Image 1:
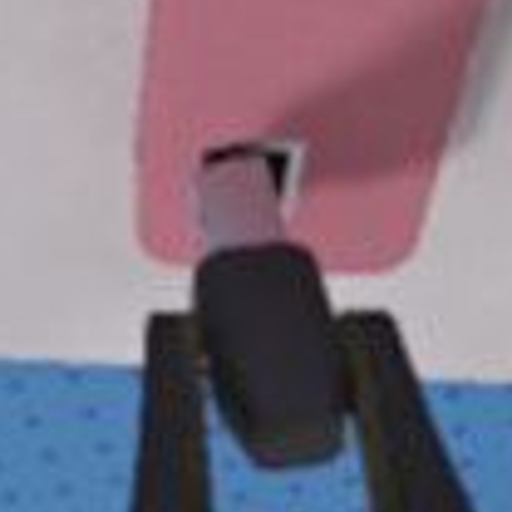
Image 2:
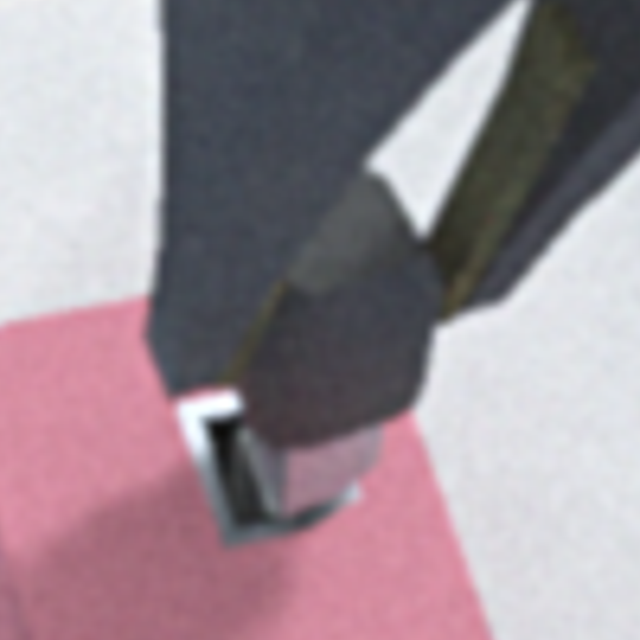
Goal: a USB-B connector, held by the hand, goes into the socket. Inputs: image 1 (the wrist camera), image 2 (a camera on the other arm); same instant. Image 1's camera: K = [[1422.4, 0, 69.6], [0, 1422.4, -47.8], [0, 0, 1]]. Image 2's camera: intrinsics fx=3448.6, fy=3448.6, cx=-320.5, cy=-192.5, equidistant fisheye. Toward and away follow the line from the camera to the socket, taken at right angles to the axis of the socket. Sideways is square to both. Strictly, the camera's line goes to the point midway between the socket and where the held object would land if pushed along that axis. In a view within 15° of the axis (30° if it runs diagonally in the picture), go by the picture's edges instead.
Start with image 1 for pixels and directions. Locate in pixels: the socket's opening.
[247, 179]
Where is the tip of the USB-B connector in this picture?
[226, 187]
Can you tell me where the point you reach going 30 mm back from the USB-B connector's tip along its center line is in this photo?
[298, 443]
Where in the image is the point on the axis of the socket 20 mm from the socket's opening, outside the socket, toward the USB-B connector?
[266, 336]
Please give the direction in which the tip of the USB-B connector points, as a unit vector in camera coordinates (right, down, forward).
[-0.11, -0.59, 0.80]
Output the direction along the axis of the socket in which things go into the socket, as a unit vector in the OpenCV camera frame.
[0.02, -0.59, 0.81]
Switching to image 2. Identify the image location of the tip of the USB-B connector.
[311, 447]
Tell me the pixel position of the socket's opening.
[272, 462]
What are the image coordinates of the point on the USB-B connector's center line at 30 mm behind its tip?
[339, 230]
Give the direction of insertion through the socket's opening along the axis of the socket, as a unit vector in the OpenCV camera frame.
[-0.03, 0.60, 0.80]
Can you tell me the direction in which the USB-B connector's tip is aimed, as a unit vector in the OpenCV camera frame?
[0.11, 0.58, 0.81]
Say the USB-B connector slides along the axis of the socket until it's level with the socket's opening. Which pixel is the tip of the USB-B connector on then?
[307, 458]
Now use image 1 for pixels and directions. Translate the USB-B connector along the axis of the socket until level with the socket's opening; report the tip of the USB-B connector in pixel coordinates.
[225, 176]
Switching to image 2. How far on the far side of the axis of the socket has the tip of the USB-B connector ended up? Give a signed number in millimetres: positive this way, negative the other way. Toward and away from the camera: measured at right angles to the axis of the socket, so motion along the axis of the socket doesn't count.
1
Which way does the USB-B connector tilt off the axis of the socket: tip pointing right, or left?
right
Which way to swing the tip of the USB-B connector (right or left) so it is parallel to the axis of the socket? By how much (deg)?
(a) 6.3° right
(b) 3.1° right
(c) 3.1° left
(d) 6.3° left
d
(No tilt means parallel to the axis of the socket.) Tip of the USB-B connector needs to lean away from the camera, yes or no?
No
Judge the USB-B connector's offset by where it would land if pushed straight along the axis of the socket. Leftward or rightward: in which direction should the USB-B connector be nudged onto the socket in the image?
Leftward
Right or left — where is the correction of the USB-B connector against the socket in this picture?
Left
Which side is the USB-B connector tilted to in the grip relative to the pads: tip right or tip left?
right
